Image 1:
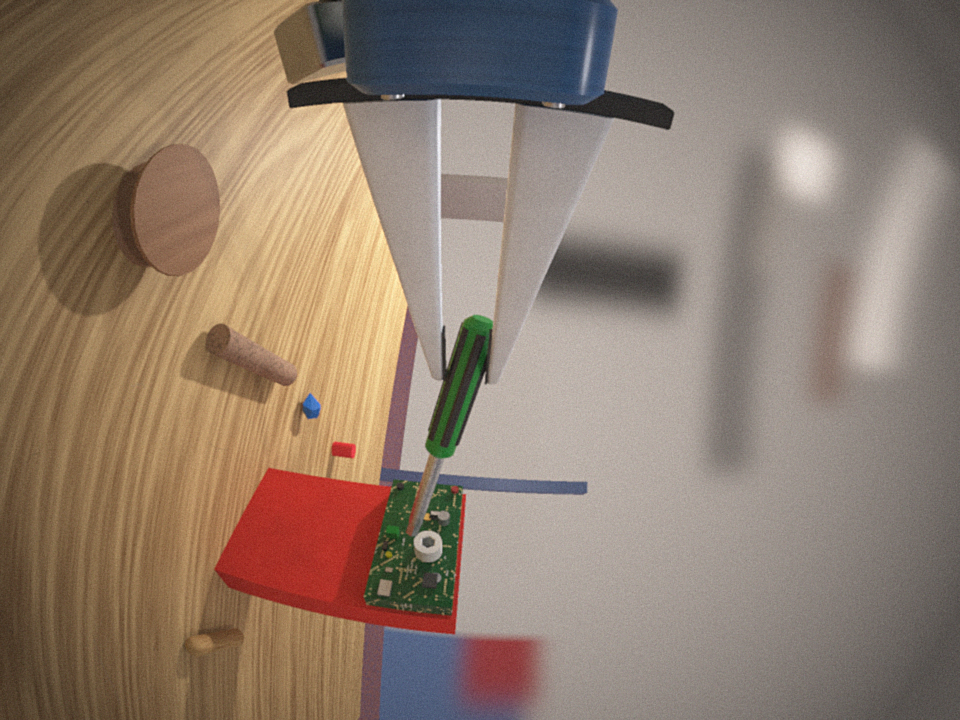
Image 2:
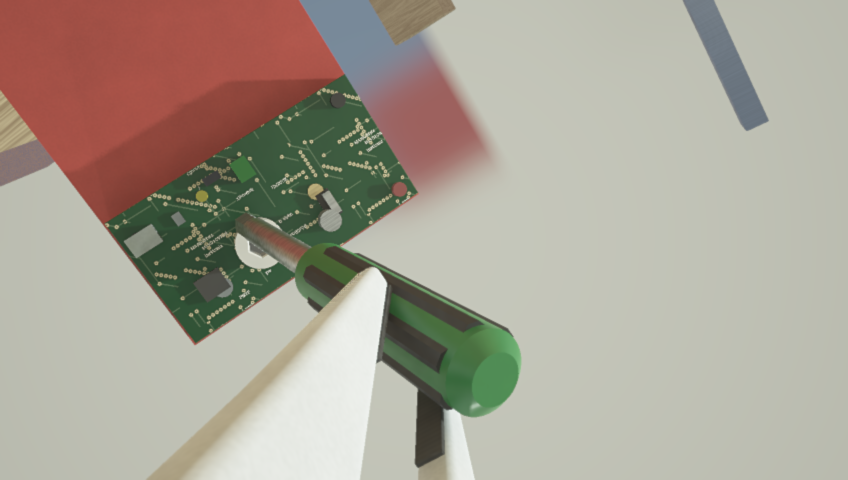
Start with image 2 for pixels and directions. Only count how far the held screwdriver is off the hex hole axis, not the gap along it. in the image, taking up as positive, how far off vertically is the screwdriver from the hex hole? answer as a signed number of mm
+8 mm
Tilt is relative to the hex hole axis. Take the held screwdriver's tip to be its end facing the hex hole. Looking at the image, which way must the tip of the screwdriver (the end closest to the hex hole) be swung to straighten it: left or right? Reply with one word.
right
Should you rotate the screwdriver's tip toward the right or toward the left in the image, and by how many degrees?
Toward the right, 14.8°
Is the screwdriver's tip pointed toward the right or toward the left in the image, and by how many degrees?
Toward the left, 14.8°
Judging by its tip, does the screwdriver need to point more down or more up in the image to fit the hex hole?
down
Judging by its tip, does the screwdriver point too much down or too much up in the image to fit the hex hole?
up
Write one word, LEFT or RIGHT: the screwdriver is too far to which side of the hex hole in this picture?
LEFT
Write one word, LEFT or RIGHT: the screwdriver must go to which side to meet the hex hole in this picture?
RIGHT
